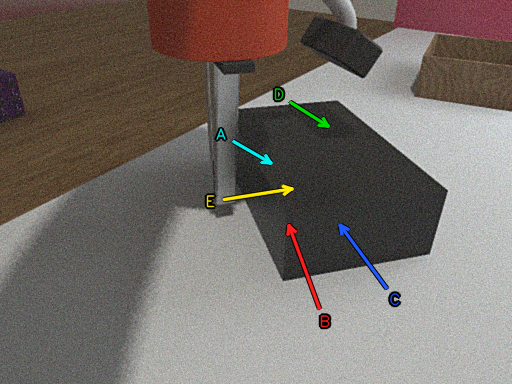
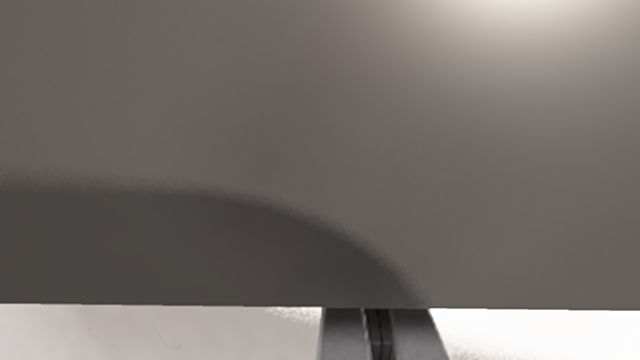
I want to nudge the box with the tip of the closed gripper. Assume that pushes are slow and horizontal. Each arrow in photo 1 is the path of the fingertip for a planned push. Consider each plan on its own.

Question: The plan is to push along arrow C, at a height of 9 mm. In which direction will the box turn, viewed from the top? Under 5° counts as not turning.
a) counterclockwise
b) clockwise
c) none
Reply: c

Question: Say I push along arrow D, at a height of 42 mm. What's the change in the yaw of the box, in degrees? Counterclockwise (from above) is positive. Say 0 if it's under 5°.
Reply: -10
